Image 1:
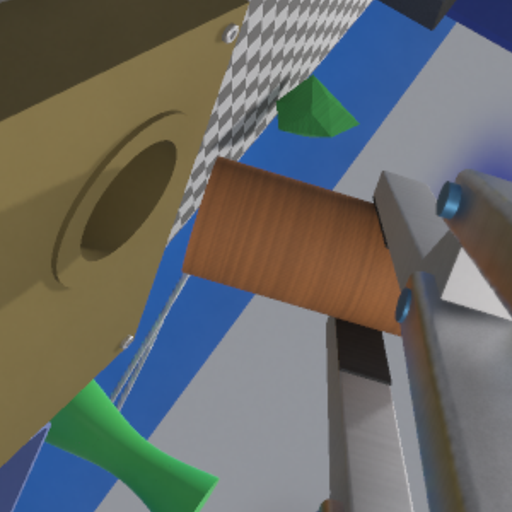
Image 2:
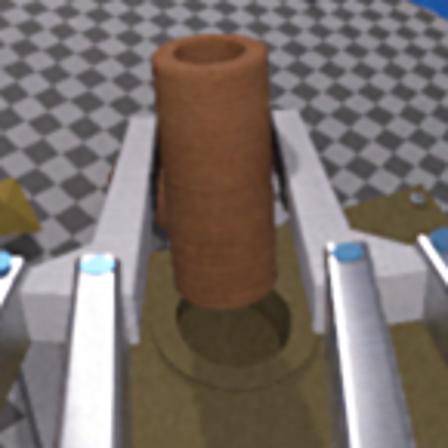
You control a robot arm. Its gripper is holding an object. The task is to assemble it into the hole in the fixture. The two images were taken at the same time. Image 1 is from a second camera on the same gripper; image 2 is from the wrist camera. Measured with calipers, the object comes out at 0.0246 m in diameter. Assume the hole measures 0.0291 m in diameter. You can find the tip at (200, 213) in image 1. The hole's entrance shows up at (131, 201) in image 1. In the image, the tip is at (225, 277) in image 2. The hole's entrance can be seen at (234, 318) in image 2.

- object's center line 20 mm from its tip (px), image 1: (294, 241)
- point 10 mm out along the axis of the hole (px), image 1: (170, 228)
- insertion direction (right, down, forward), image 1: [-0.83, -0.52, 0.21]
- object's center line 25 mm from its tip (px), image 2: (219, 193)
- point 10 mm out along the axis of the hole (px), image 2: (241, 299)
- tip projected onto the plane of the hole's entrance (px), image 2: (217, 302)
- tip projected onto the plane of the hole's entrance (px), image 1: (151, 180)

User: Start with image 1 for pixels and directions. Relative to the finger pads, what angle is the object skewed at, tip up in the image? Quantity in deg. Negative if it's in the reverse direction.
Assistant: -1

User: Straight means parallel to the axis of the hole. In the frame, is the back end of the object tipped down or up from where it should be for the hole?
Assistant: up

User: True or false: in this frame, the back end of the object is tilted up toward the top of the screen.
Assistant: True

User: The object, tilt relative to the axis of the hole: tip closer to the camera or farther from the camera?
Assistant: closer

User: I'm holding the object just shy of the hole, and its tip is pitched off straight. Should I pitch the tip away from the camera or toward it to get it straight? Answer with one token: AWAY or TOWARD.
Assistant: AWAY

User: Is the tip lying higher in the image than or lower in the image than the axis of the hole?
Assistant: higher

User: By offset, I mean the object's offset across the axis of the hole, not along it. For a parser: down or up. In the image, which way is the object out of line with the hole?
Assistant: up
